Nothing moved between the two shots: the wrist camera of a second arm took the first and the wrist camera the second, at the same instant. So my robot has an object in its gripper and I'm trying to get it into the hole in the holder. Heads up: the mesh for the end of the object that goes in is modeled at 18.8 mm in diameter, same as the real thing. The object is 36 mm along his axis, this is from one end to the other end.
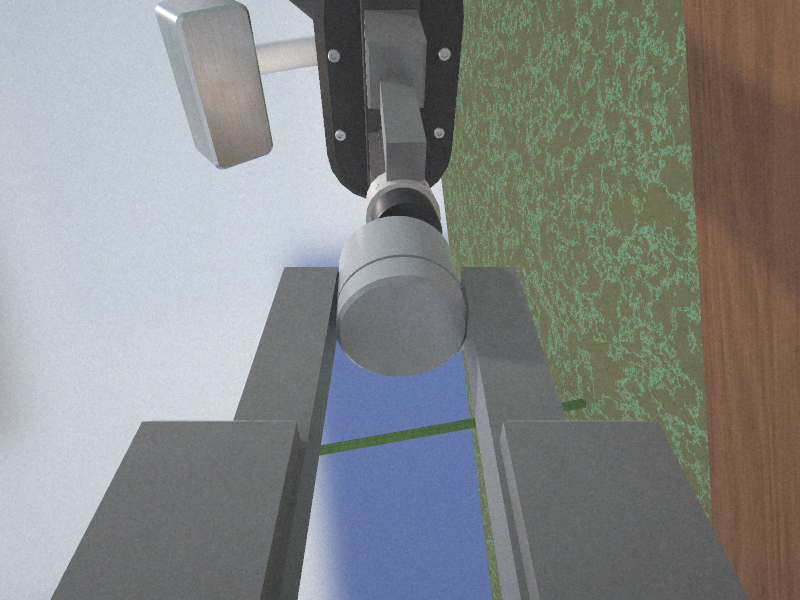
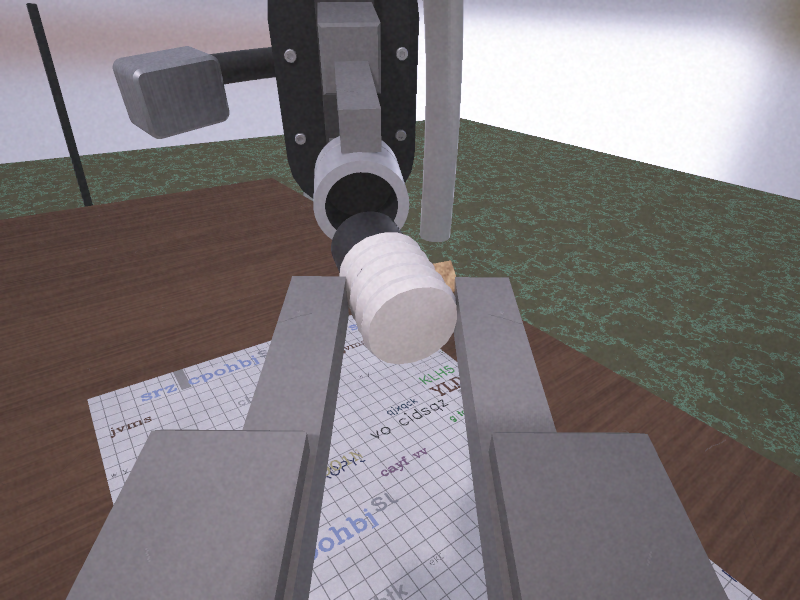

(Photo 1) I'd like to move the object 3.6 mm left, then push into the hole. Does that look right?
No. Tilt the object's back end 12 deg towards the camera, pivoting on its tip. Then make that move, and slide it straight in.
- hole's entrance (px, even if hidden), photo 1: (396, 266)
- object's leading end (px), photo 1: (407, 236)
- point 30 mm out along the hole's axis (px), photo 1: (390, 208)
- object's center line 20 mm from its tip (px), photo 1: (402, 215)
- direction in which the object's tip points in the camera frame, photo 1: [0.06, 0.43, -0.90]
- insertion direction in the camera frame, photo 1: [0.06, 0.61, -0.79]
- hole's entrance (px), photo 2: (361, 207)
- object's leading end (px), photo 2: (365, 242)
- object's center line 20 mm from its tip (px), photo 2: (389, 284)
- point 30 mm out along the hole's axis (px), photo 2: (370, 264)
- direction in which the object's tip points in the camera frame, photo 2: [-0.33, -0.57, 0.75]
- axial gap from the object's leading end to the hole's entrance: 13.6 mm
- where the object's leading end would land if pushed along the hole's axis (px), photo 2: (362, 218)
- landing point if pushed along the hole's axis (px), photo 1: (411, 265)
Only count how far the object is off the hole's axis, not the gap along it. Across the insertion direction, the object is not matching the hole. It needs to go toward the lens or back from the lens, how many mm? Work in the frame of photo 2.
Toward the lens, 3.6 mm.
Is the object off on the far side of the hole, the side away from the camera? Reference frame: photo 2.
Yes
